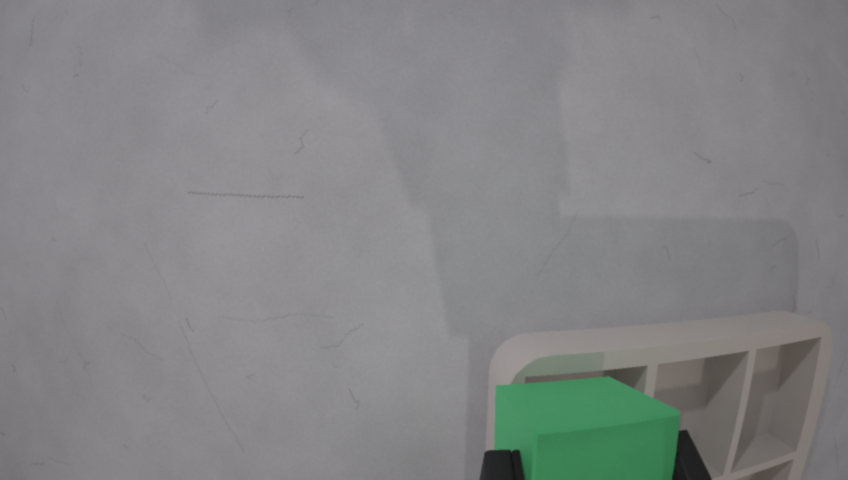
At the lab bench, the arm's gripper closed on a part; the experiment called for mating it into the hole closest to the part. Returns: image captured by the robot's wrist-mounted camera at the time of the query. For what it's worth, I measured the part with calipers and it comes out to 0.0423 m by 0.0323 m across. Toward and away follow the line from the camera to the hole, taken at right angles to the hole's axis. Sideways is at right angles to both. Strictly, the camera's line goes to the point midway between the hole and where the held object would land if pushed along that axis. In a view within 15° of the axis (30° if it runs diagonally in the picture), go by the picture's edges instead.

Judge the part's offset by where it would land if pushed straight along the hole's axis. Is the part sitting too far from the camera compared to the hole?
No
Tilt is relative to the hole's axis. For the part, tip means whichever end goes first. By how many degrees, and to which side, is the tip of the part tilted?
4° to the left
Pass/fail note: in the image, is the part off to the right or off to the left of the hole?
Off to the left
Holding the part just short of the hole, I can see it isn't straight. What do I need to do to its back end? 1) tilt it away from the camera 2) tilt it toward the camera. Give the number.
1
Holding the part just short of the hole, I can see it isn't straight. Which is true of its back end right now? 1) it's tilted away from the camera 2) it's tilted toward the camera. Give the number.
2
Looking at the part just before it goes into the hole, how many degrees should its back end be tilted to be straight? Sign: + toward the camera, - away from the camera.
-7°
